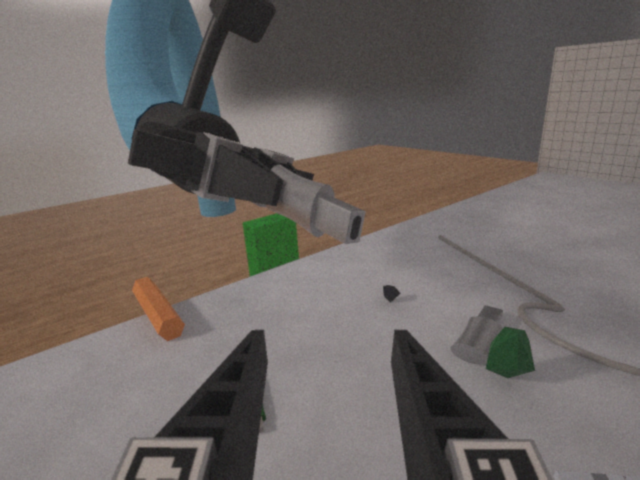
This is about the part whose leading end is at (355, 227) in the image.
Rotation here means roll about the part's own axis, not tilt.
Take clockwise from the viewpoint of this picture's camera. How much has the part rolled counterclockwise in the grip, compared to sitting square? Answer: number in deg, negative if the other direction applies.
10
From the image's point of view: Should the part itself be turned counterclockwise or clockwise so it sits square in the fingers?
clockwise
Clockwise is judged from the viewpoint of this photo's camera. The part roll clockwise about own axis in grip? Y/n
no
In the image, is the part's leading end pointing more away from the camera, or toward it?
toward
